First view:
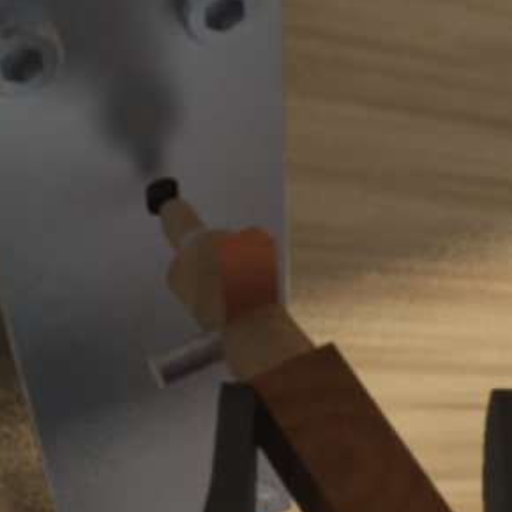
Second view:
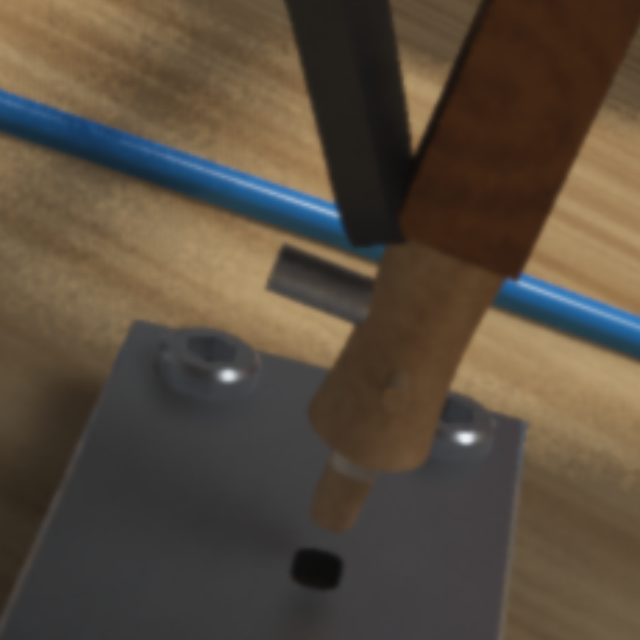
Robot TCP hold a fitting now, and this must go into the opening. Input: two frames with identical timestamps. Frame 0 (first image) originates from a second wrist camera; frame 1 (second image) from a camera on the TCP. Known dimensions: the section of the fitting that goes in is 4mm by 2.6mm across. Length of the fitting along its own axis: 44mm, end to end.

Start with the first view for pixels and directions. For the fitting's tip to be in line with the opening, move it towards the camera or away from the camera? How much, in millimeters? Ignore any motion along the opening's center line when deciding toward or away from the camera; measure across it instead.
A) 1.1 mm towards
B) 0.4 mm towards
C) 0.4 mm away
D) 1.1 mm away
D
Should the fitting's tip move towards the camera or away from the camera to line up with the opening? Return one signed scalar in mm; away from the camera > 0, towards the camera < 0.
1.1
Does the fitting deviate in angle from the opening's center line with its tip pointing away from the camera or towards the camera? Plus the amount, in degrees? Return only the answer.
Towards, 3°
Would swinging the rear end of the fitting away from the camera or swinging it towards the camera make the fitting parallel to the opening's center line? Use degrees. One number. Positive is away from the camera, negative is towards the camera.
-3
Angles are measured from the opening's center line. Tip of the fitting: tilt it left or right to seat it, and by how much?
Right by 7°
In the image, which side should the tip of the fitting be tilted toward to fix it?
Right
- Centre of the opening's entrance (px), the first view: (162, 196)
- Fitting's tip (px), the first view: (172, 213)
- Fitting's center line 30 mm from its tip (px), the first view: (358, 488)
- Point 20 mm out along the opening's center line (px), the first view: (245, 375)
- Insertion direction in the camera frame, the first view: [-0.39, -0.74, 0.55]
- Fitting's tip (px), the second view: (330, 514)
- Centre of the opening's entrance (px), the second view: (317, 568)
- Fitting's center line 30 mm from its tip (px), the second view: (532, 69)
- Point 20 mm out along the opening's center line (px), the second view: (398, 266)
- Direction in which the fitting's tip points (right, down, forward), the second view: [-0.46, 0.78, 0.43]
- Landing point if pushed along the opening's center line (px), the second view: (318, 558)
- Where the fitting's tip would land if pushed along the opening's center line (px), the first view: (160, 187)
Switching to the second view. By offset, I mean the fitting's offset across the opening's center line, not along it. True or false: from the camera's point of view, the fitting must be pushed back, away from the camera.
False
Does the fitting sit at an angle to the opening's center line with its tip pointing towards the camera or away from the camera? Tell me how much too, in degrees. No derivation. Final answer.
Away, 1°
